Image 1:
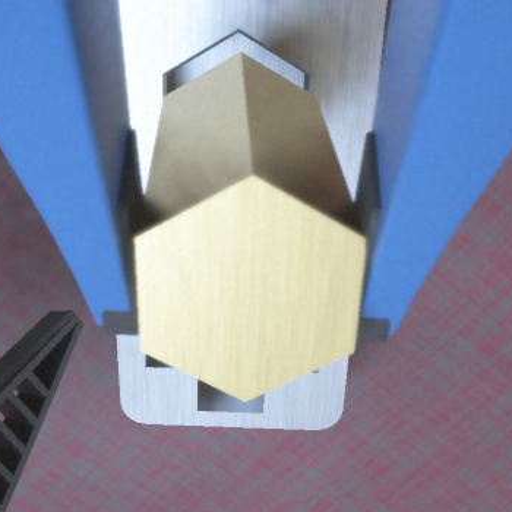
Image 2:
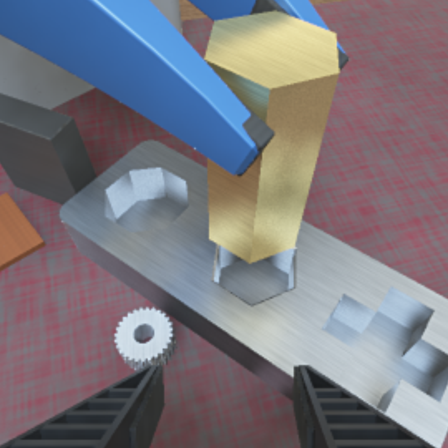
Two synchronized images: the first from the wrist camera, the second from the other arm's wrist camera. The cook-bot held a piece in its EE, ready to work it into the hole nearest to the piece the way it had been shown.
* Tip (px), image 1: (238, 140)
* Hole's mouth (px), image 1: (236, 118)
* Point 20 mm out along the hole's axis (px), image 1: (234, 144)
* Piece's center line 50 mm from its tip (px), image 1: (244, 234)
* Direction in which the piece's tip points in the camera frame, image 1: [0.03, -0.53, 0.85]
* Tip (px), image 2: (253, 223)
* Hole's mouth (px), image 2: (255, 263)
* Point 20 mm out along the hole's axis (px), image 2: (257, 238)
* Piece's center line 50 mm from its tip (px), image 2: (265, 119)
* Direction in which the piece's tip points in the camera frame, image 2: [-0.06, 0.58, 0.81]
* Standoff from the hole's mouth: 26.2 mm
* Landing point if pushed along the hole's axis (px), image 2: (251, 259)
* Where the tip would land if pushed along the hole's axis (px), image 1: (240, 106)
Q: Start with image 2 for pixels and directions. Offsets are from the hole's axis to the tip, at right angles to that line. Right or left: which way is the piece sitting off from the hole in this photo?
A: left
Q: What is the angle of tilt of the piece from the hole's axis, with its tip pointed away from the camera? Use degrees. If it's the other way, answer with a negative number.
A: -2
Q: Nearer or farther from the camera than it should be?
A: farther
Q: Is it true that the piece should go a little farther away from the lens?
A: No
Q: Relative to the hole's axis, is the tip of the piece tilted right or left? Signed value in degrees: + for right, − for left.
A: -1
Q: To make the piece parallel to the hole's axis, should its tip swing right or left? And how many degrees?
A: Right, 1 deg
